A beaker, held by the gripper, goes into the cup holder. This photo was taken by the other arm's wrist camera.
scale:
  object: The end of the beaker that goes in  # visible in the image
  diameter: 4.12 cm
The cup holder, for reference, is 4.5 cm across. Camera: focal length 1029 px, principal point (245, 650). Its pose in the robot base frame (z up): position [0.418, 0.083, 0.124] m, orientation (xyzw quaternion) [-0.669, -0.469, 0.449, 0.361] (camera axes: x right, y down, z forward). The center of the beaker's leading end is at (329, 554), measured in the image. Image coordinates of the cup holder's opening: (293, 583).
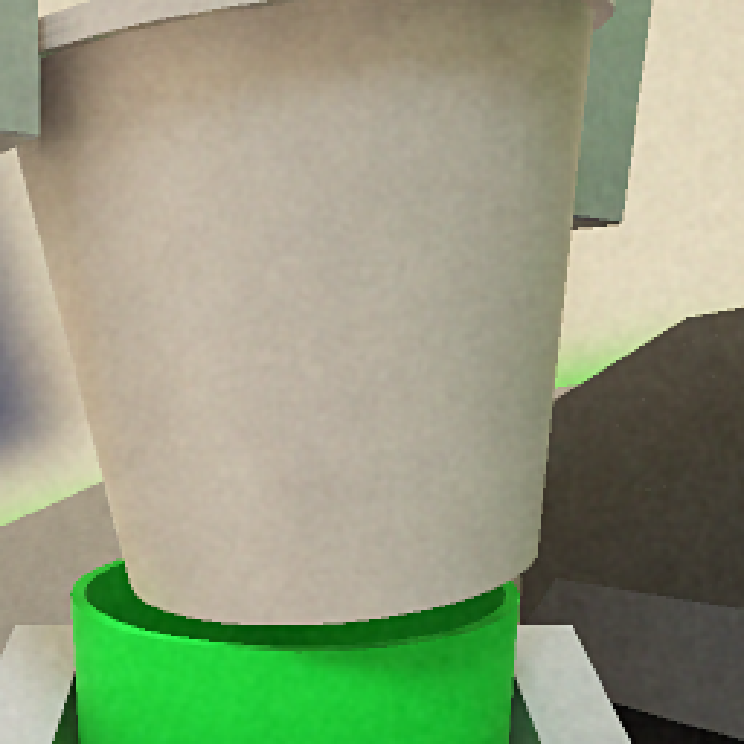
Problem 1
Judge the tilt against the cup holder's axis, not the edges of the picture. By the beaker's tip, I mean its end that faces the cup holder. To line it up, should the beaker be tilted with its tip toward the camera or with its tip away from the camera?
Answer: Tilt it 3.8° with its tip toward the camera.
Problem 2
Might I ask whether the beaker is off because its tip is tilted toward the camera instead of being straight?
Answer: No
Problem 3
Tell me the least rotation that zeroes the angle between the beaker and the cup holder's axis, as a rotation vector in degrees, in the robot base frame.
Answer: [-6, -2, 1]
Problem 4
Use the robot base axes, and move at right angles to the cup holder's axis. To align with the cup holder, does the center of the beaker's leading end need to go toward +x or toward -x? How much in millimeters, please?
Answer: -x, 6 mm
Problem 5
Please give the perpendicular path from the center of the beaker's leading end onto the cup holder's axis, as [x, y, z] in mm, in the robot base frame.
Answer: [-6.0, -2.4, 0.7]
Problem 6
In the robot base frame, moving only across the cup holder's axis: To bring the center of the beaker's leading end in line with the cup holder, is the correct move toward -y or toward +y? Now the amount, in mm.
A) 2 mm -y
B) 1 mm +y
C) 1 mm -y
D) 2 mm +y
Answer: A
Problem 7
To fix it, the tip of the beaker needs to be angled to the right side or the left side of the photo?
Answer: It needs to be angled to the left side.
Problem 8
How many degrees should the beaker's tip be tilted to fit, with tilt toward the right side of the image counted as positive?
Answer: -5.4°
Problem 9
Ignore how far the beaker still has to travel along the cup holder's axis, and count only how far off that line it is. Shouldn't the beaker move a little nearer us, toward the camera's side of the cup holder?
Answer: No
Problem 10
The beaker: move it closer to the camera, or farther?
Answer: Farther
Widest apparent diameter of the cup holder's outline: 419 px
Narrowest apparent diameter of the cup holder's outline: 105 px
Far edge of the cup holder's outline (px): (296, 541)
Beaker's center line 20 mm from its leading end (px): (313, 353)
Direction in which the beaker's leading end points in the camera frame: [0.10, 0.93, 0.36]
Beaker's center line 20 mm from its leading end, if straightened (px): (333, 351)
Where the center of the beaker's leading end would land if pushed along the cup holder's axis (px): (328, 596)
